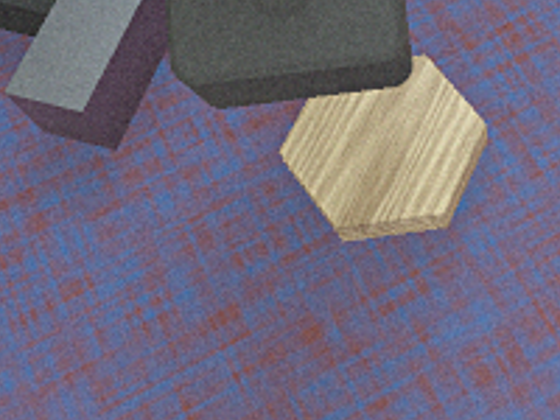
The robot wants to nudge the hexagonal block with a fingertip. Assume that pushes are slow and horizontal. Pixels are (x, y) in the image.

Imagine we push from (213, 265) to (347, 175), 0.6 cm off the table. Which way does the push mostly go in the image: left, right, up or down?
right

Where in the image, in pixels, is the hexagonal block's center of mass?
(385, 146)

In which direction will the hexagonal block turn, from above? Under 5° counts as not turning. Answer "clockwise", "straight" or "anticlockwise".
straight
